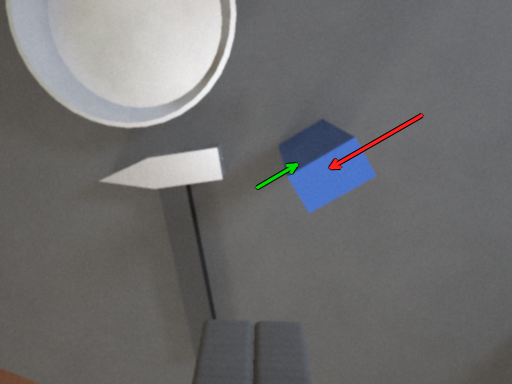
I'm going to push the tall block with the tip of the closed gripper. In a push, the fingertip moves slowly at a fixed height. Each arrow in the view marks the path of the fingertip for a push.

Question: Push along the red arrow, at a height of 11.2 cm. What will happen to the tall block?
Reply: It starts to tip over.
